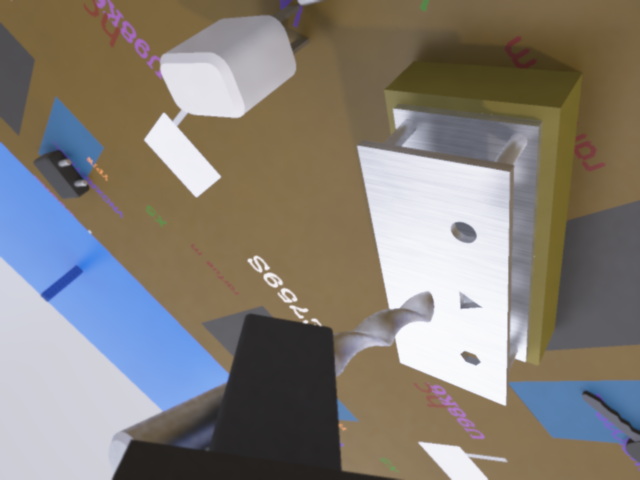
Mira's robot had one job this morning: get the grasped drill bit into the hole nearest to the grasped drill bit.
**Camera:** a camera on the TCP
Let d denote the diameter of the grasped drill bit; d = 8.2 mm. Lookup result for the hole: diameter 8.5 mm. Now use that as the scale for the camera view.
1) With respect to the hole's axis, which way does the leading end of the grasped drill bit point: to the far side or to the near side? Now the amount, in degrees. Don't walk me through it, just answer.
far side, 29°
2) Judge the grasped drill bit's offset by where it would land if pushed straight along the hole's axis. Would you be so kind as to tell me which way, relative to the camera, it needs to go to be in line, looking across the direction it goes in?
Away from the camera
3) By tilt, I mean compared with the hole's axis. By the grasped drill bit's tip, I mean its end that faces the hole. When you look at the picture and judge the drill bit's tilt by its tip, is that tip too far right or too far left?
The tip is too far right.
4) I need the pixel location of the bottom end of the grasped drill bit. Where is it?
(428, 305)
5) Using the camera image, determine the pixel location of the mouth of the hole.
(463, 232)
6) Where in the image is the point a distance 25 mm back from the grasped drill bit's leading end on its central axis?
(380, 330)
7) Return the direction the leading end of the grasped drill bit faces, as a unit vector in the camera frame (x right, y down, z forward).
[0.59, -0.14, 0.79]
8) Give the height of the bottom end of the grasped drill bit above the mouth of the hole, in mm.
29.9 mm
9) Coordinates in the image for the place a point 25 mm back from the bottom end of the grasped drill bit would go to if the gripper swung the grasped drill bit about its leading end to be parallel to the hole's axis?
(382, 377)
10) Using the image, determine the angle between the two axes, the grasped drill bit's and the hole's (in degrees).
32°
